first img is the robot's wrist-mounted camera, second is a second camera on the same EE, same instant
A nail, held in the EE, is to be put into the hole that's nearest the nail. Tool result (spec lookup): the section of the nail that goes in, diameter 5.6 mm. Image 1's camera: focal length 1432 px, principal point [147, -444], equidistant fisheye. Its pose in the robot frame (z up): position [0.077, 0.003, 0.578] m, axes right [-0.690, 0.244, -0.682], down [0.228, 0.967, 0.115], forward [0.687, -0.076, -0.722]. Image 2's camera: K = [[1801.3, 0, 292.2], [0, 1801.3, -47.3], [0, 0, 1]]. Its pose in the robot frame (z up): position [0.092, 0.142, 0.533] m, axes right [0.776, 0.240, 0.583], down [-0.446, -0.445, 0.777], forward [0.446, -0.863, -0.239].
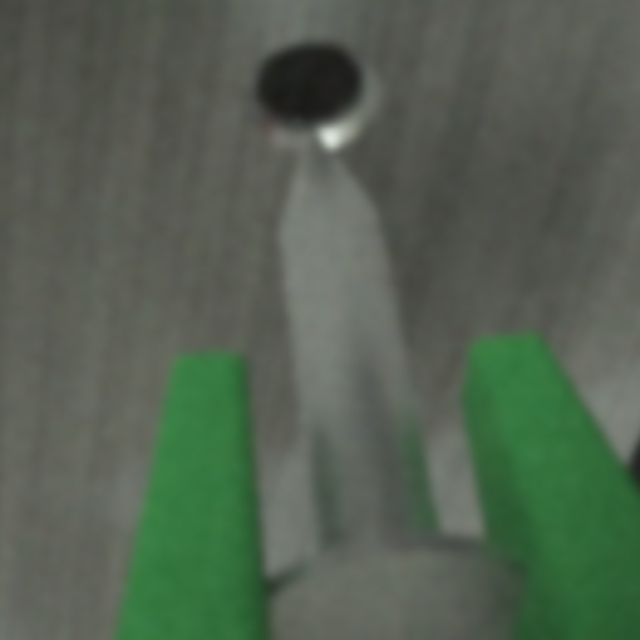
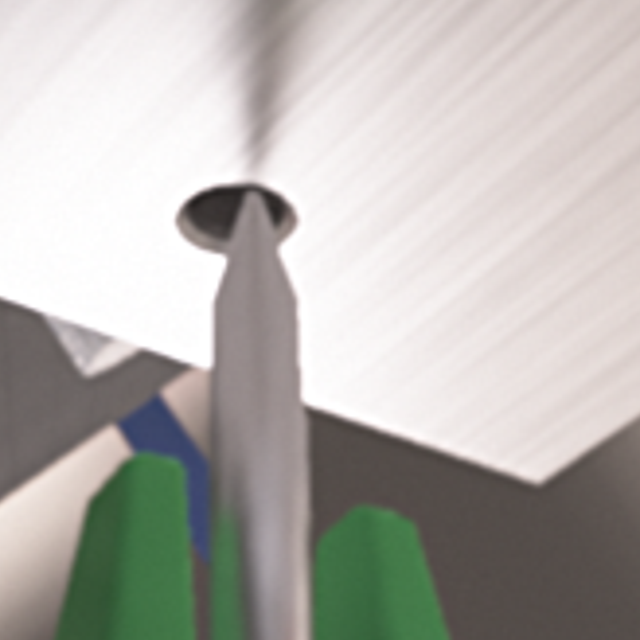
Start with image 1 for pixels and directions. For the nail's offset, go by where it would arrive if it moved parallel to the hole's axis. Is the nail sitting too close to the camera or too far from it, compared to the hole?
Too far

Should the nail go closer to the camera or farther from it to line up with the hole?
Closer
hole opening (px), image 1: [311, 97]
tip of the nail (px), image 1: [315, 138]
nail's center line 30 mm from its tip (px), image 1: [375, 524]
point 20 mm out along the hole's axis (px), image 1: [349, 329]
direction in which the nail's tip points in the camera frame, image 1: [0.00, -0.25, 0.97]
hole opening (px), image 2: [236, 220]
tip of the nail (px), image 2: [253, 194]
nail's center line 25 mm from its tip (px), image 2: [259, 558]
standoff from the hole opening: 0.1 mm
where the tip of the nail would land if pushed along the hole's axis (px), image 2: [252, 193]
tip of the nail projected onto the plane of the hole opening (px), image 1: [315, 136]

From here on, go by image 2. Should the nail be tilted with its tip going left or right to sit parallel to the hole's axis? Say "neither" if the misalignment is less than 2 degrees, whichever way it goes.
neither
